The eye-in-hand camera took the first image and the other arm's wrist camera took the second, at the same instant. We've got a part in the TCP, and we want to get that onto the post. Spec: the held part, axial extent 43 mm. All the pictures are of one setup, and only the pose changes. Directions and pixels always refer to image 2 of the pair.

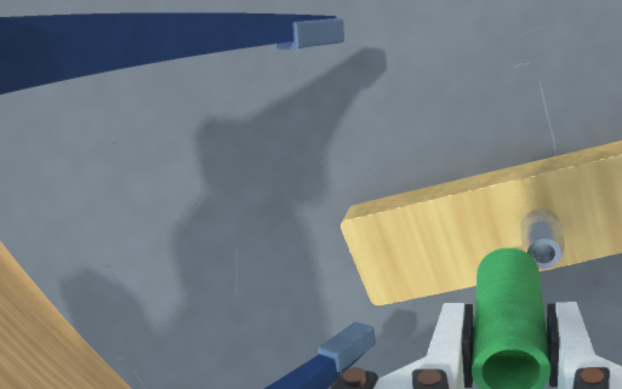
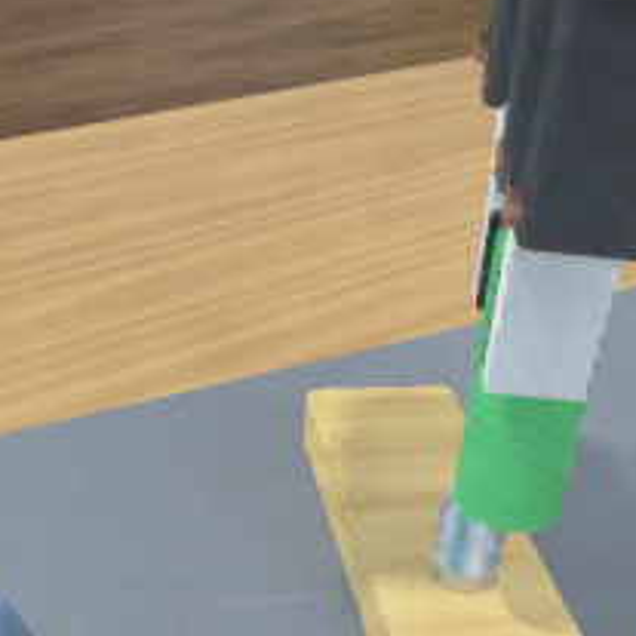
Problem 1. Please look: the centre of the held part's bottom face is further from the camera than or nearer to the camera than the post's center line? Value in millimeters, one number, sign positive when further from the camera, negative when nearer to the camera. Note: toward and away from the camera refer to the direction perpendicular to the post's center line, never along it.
-9.9
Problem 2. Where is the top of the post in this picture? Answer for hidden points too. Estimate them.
[478, 493]

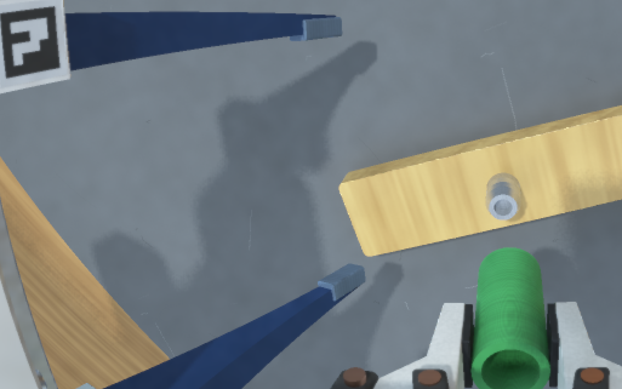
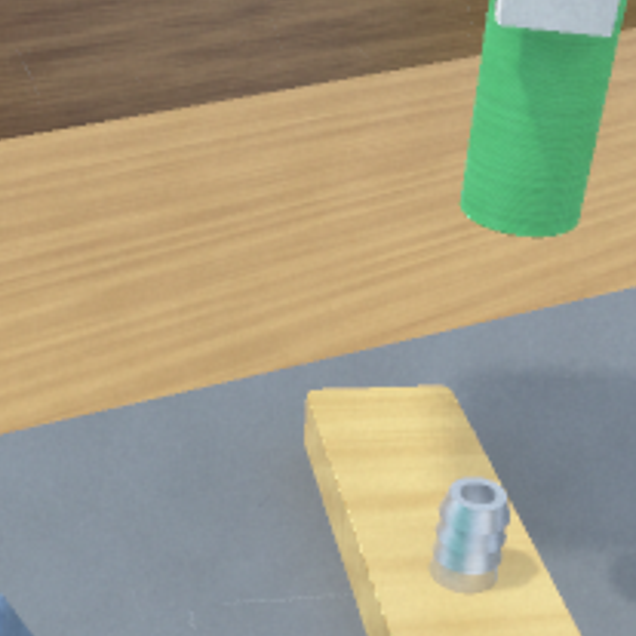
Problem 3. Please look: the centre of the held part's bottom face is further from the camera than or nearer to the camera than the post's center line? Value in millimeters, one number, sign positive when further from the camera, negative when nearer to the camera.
+1.9
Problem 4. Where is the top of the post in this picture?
[478, 493]

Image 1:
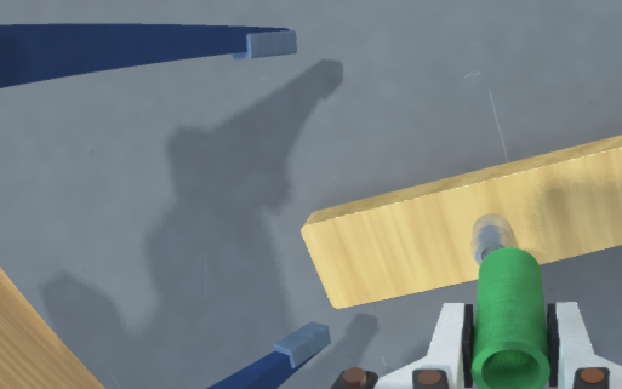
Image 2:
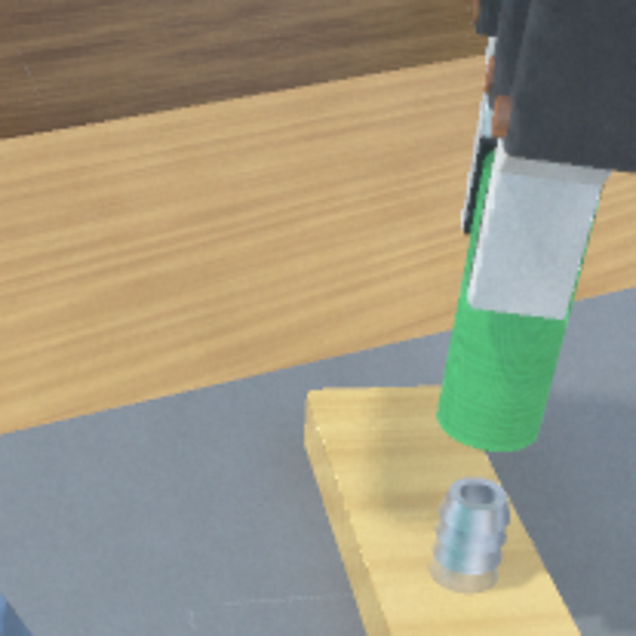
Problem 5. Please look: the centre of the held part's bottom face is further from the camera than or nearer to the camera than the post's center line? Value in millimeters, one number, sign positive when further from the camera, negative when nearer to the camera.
+5.1
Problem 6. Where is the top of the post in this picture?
[478, 493]

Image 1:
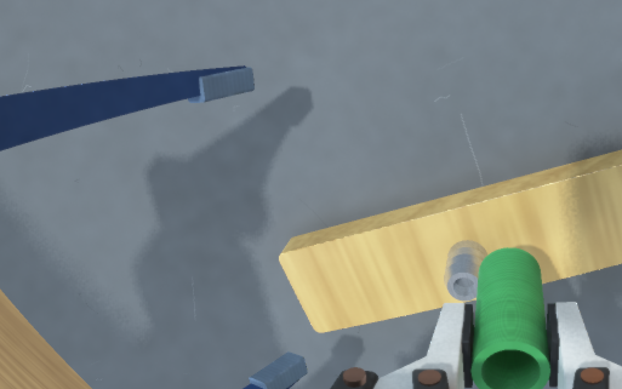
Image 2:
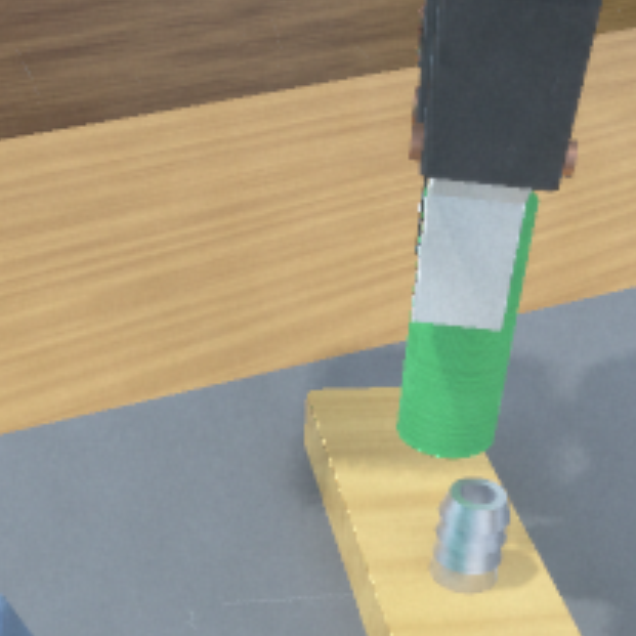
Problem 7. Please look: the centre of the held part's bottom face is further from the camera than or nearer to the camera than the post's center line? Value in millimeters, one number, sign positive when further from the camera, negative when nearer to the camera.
+12.9
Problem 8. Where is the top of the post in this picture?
[478, 493]
